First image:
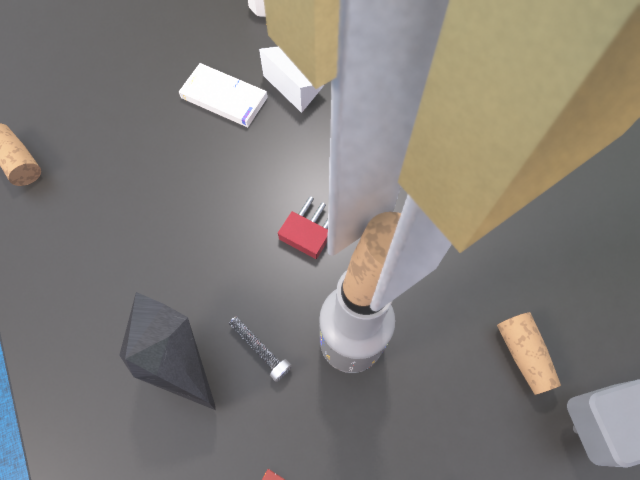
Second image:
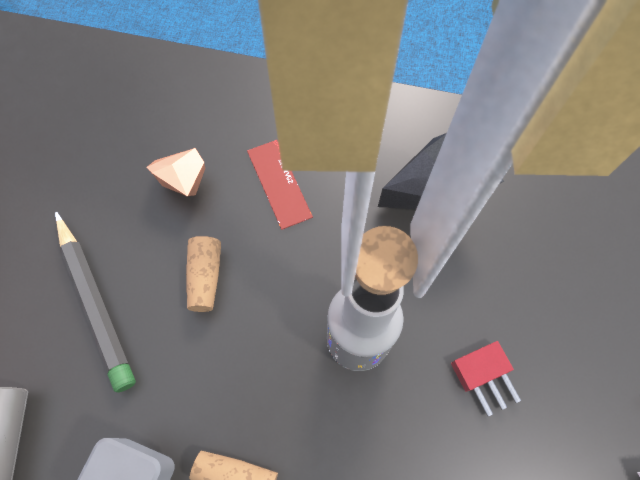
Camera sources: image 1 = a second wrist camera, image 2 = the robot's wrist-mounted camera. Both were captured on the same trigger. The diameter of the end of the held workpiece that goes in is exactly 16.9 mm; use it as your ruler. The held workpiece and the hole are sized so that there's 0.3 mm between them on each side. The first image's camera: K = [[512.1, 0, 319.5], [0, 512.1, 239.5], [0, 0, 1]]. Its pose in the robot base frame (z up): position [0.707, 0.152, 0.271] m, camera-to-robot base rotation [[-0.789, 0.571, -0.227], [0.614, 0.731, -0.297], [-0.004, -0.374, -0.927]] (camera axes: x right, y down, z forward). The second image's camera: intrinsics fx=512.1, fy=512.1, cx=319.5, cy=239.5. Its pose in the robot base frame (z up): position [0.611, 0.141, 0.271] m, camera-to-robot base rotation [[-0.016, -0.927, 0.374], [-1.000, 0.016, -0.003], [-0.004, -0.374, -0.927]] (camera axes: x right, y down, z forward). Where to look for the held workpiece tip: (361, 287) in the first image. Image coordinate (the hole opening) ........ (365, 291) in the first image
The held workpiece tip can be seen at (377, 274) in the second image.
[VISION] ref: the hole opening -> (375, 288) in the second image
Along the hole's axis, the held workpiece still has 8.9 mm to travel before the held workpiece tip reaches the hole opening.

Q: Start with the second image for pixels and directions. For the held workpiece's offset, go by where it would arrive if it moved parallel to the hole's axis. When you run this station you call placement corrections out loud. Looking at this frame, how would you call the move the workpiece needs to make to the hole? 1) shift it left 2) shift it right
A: 2

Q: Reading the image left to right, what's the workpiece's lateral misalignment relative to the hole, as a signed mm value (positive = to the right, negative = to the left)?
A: -0.7 mm

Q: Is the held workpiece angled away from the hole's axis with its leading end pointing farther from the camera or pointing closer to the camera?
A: farther

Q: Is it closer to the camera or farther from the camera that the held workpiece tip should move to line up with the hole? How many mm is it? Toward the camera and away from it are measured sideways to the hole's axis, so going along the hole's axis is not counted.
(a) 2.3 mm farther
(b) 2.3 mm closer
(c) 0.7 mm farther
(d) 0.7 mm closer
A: b

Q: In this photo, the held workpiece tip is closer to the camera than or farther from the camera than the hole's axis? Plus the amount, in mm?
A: farther, 2.3 mm

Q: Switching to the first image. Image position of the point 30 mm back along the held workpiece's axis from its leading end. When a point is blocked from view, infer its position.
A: (387, 251)

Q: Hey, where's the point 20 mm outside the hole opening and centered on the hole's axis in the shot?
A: (370, 273)

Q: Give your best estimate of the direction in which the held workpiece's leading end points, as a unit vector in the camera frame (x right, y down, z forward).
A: [-0.18, 0.44, 0.88]

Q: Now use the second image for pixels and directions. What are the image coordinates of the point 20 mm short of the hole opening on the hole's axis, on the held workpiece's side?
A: (381, 270)

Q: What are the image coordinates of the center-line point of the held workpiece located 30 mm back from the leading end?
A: (383, 262)

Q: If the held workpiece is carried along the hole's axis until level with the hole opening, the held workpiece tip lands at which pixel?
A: (375, 282)

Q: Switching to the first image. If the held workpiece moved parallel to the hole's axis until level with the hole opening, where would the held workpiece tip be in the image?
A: (359, 294)

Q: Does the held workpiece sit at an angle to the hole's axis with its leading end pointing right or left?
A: left

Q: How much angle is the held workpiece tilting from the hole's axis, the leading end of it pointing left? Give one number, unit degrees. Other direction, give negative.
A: 9
